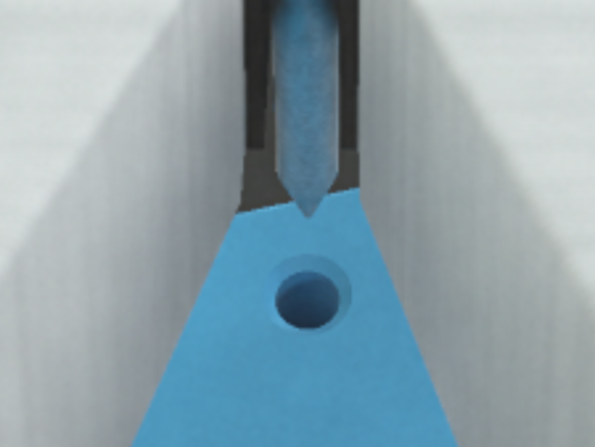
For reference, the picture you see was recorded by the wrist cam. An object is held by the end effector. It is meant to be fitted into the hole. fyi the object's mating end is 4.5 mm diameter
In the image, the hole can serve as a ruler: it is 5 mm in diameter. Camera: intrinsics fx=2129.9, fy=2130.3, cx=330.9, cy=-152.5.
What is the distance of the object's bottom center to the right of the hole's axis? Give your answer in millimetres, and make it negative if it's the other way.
0.2
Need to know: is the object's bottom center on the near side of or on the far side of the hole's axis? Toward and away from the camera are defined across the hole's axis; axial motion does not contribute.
Far side
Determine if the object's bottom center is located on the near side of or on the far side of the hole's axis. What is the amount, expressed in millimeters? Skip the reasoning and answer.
Far side, 3.3 mm
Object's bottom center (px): (308,214)
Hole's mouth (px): (307,294)
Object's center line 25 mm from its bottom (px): (305,21)
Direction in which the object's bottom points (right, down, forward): [0.00, 0.64, 0.76]
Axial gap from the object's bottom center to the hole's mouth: 6.3 mm
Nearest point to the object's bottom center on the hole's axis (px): (306,253)
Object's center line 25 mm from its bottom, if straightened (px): (305,21)
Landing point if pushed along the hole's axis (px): (308,256)
